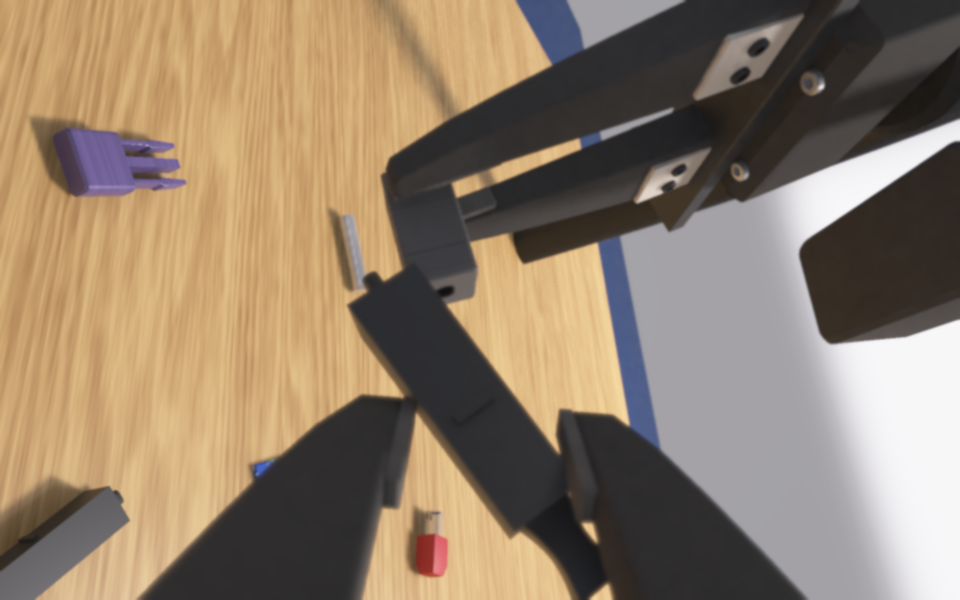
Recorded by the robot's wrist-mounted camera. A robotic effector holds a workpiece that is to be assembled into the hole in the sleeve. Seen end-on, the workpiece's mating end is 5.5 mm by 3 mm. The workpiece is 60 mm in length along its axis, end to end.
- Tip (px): (370, 280)
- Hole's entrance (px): (444, 292)
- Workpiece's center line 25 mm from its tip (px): (455, 393)
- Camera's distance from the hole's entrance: 13.0 cm
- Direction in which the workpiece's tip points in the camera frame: [-0.59, -0.73, 0.33]
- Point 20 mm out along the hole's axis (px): (471, 387)
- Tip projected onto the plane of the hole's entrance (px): (369, 276)
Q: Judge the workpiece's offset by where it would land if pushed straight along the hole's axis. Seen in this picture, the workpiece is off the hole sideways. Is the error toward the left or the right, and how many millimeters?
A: Toward the left, 12.6 mm
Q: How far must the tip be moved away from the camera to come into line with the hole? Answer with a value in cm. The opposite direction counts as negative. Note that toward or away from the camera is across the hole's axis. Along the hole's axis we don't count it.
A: 1.77
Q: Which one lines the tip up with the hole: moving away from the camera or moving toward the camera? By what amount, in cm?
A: 1.77 cm away
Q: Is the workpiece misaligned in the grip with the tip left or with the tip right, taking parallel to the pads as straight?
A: Left
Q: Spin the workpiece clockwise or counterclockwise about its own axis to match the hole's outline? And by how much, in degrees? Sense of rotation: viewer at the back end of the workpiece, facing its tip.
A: 0°
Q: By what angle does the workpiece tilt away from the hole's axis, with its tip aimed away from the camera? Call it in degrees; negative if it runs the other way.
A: 5
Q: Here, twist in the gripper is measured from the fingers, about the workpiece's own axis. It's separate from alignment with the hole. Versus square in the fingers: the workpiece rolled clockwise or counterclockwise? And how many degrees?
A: 5° counterclockwise
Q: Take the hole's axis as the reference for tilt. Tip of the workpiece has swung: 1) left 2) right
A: 1
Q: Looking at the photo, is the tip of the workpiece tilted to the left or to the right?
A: To the left.
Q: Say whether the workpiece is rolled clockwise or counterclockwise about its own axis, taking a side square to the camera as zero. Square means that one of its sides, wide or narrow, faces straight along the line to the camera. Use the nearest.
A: Clockwise
